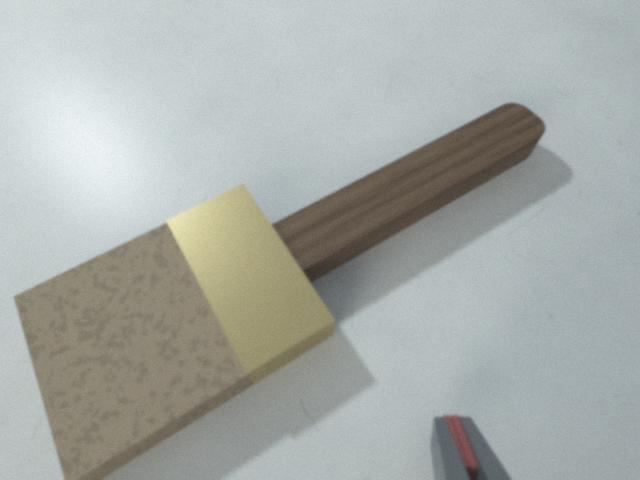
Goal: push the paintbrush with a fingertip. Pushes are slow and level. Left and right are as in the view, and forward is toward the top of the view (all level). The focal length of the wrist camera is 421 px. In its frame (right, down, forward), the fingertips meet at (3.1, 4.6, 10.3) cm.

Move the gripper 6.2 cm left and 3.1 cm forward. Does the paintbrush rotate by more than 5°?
Yes
